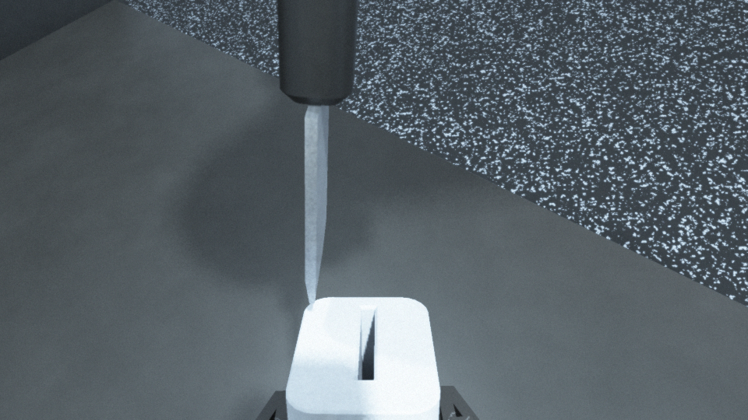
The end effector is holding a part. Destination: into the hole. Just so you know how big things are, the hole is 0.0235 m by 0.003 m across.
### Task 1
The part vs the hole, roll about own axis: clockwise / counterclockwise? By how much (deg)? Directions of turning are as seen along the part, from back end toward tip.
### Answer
0.0°

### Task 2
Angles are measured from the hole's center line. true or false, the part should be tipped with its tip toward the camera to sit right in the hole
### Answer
true

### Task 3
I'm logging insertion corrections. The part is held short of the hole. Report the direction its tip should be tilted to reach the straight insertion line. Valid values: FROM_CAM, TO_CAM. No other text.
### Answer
TO_CAM

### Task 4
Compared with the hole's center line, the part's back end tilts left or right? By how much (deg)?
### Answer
3.3° right

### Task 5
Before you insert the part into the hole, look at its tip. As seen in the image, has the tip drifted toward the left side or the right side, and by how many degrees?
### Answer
The left side, 3.3 degrees
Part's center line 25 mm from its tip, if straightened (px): [310, 167]
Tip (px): [316, 276]
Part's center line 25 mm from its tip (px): [317, 176]
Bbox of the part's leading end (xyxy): [309, 252, 322, 303]
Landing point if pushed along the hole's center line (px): [317, 305]
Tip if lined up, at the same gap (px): [366, 307]
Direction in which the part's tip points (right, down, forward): [-0.06, 0.84, 0.54]

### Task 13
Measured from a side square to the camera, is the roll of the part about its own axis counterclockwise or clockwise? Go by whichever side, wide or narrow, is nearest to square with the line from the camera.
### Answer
Clockwise

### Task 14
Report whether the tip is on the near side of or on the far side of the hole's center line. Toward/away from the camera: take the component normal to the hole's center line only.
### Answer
Far side

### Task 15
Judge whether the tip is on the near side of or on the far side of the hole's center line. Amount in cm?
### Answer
1.31 cm to the far side
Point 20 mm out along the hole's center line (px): [366, 250]

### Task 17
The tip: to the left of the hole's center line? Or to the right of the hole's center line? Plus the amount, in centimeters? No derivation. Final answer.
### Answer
1.02 cm left
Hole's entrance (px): [367, 338]
